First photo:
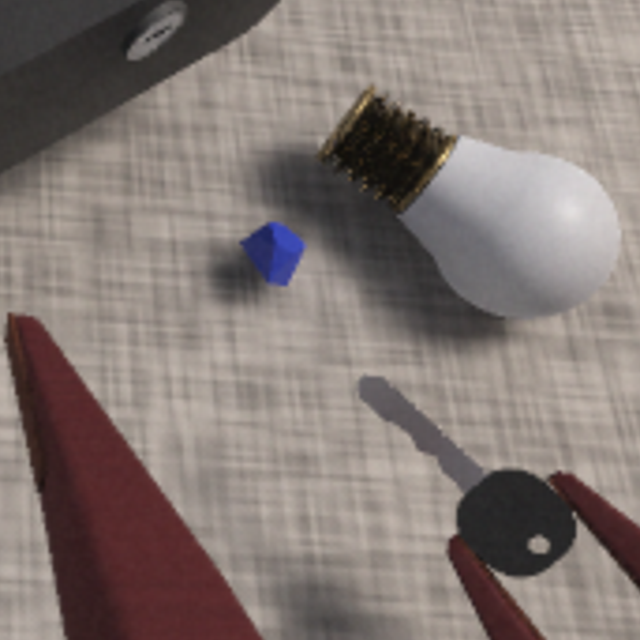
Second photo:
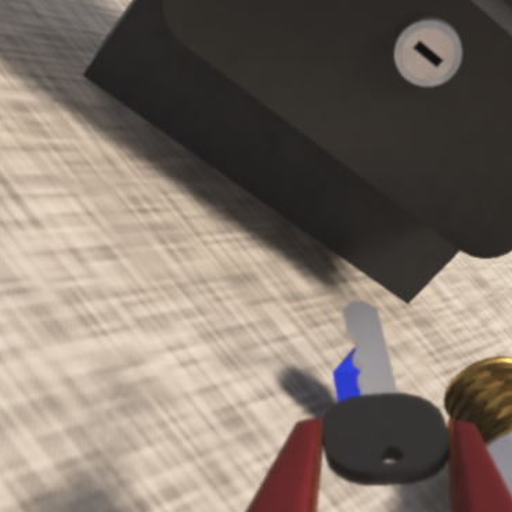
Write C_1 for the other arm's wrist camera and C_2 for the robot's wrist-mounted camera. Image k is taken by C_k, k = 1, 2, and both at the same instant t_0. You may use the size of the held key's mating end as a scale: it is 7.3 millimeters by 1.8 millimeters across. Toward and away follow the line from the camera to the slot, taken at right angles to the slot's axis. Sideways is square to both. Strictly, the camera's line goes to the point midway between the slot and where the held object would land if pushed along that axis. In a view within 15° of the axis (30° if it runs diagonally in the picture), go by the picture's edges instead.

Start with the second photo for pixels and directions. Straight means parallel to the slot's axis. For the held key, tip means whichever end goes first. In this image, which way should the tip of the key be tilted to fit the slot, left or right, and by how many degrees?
Right, 7 degrees
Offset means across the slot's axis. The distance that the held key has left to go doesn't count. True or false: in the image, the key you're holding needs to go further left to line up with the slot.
False
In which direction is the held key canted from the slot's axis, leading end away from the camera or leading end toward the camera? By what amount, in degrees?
1 degree toward
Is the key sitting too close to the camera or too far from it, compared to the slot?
Too far
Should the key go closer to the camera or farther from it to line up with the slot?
Closer
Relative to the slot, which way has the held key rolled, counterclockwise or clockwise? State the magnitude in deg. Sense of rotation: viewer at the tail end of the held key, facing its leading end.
39 degrees counterclockwise
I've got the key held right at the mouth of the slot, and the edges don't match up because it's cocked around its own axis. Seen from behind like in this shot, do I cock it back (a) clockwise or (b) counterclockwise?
a
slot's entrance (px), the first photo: (157, 33)
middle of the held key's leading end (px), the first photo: (360, 378)
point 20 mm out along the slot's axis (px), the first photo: (215, 98)
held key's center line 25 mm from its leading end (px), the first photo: (451, 463)
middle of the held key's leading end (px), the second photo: (356, 304)
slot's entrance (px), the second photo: (428, 54)
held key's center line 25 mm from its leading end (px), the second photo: (372, 379)
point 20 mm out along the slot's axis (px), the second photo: (432, 82)
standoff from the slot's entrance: 85 mm
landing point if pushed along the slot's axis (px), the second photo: (357, 135)
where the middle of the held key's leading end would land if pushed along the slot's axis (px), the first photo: (122, 100)
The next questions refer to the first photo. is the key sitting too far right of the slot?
no
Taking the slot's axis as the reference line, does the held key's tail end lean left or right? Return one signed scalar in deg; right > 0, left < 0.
7
